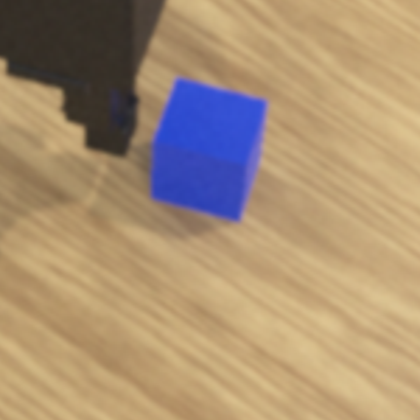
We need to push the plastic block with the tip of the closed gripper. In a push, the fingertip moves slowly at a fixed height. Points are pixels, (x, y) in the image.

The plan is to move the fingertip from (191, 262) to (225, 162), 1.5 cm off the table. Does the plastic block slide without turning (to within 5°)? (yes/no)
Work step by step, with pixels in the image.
In the image, it goes mostly up.
The center of mass is at (208, 150). Projected to the push's height, it's at (207, 156).
The push's line passes right of the center of mass.
Pushing up, right of the center of mass, turns it counterclockwise.
Answer: no
